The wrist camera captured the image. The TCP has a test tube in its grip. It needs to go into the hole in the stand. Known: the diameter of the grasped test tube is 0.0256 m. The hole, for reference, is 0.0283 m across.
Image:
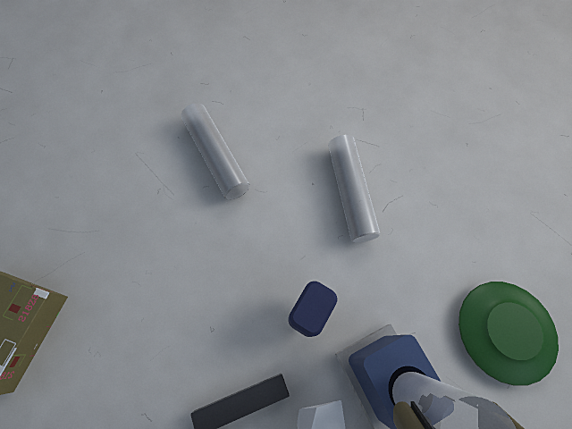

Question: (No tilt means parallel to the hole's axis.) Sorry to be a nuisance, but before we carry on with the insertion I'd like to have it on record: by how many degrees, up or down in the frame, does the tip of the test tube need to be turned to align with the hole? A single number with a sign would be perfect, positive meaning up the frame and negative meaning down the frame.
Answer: -3°

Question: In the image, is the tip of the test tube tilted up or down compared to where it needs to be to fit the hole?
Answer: up

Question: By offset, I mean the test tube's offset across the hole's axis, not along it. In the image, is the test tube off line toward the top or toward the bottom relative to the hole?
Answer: Toward the bottom

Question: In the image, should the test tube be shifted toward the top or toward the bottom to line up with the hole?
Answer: Toward the top

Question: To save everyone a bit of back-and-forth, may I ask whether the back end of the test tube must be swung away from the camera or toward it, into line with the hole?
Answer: Away
